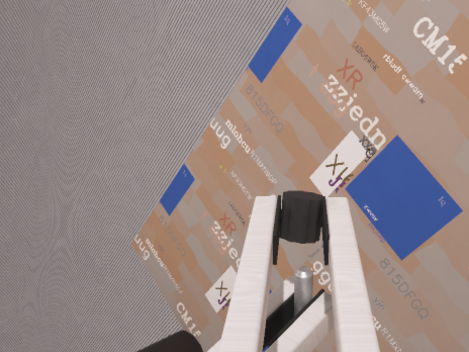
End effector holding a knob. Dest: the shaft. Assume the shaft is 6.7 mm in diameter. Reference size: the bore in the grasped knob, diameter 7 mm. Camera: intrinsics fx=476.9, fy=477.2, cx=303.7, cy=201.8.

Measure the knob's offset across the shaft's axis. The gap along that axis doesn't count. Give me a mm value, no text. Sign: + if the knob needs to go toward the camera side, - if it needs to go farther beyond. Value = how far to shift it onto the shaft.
2
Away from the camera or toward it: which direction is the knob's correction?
Toward the camera.
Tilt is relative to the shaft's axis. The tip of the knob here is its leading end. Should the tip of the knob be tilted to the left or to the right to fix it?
The tip should be tilted to the right.
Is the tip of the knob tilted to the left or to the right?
The tip is tilted to the left.
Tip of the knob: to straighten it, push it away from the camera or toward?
Away
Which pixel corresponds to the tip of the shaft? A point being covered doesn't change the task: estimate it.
[303, 269]
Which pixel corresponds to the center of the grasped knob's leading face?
[298, 237]
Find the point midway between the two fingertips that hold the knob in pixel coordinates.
[301, 208]
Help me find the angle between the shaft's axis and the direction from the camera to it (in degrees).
59°
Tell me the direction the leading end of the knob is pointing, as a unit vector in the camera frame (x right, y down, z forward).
[-0.12, 0.97, 0.21]
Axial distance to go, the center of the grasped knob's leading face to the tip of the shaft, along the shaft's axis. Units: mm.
11 mm
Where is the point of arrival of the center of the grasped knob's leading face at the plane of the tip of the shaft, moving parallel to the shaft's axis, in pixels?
[298, 266]
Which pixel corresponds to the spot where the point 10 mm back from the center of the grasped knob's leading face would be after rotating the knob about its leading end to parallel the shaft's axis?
[299, 210]
